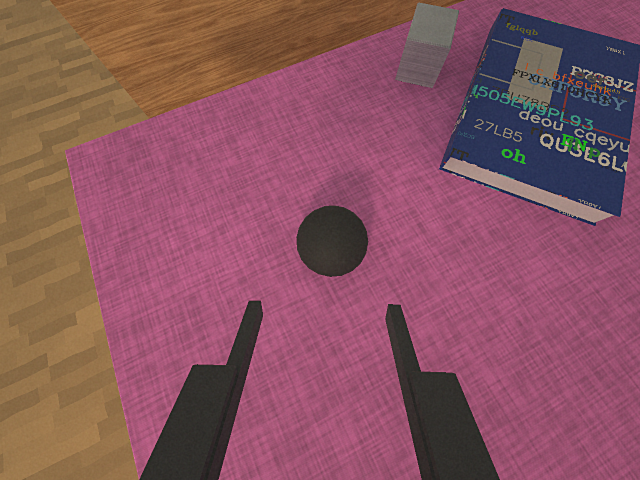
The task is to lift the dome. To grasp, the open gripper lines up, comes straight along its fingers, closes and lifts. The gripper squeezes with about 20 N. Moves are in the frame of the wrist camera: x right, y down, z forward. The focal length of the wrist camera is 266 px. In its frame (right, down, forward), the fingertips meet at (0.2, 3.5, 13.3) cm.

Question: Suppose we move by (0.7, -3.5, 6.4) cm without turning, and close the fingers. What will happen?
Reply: It's held firmly, and lifts cleanly.

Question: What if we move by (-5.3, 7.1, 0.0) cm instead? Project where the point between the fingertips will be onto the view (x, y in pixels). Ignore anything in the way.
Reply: (217, 451)

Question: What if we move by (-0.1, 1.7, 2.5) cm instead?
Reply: (322, 326)
